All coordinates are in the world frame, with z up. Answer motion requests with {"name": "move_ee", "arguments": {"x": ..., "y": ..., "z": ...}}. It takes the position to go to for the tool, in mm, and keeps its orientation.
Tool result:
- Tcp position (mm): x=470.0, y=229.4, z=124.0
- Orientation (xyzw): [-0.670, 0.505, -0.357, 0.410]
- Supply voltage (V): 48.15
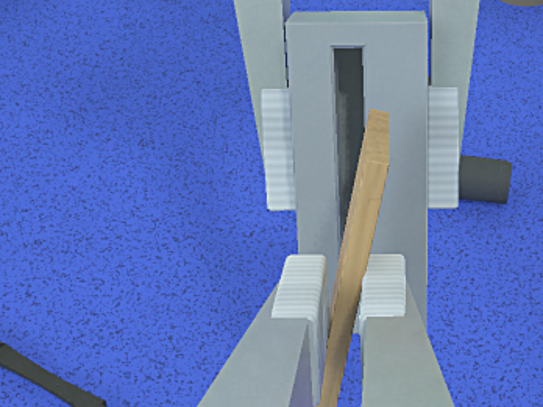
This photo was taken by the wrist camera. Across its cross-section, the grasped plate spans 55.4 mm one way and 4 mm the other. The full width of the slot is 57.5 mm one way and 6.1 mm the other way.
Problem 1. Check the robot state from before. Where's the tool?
x=470.0, y=229.4, z=124.0
